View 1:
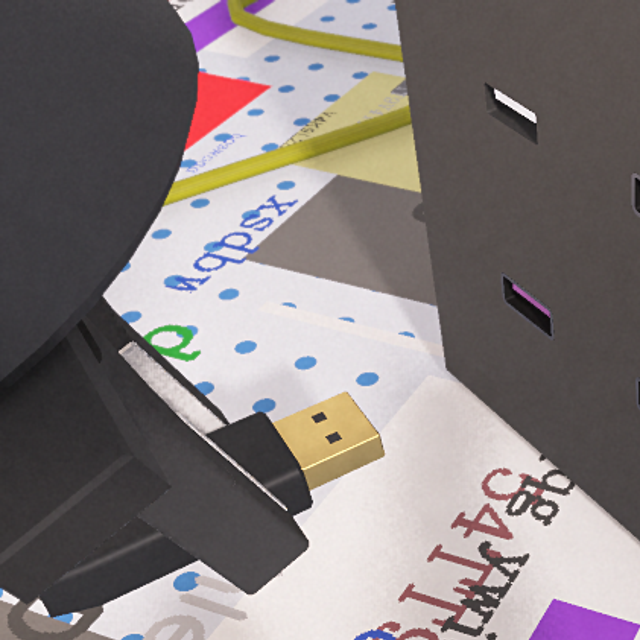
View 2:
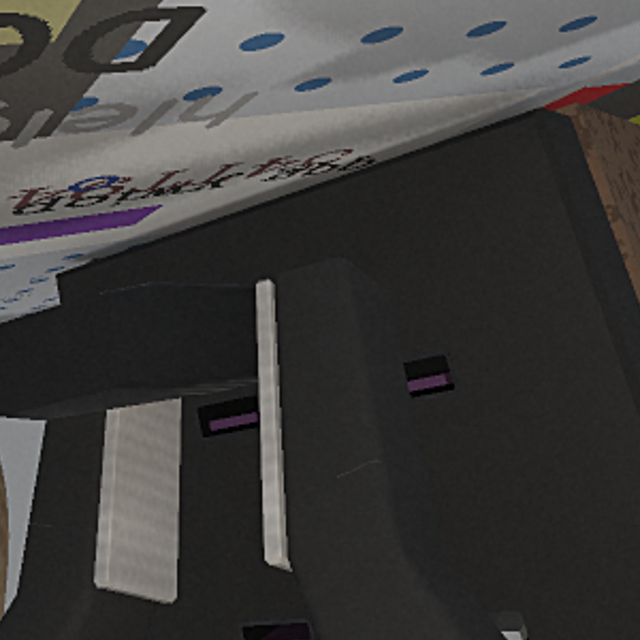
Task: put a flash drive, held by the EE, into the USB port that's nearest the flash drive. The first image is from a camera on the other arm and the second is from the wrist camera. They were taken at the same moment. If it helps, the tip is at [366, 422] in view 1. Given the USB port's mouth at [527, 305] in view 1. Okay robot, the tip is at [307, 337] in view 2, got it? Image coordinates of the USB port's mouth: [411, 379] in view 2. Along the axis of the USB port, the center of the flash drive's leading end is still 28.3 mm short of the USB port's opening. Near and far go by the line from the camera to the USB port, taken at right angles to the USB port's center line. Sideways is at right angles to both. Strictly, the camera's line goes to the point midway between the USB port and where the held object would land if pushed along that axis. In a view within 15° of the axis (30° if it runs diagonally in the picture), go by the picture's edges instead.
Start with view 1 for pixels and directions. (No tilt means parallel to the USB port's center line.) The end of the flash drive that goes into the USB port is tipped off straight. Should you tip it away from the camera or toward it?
away

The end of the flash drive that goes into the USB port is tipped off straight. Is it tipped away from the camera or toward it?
toward

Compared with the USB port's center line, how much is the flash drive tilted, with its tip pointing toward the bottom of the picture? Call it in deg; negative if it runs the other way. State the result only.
1.5

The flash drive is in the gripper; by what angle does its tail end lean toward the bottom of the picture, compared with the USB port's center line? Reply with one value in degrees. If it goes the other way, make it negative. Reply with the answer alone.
-1.5

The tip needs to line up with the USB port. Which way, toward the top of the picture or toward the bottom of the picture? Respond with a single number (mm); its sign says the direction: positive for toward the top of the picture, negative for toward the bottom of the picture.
5.5

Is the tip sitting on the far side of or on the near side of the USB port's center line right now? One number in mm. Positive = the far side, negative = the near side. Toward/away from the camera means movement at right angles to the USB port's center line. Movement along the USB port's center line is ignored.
7.0

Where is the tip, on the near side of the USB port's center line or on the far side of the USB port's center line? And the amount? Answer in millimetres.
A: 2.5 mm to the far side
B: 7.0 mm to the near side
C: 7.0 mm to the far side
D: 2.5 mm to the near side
C
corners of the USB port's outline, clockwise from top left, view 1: [502, 275], [550, 311], [552, 337], [505, 300]
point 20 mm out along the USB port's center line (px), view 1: [413, 358]
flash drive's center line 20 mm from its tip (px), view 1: [234, 481]
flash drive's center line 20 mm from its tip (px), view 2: [225, 343]
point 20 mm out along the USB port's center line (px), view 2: [346, 403]
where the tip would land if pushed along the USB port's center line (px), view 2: [403, 315]
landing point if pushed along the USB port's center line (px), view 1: [525, 346]

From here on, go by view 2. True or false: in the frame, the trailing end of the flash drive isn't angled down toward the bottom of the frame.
True

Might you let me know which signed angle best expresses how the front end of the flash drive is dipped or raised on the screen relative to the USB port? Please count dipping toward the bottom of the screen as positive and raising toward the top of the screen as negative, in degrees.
+2.9°
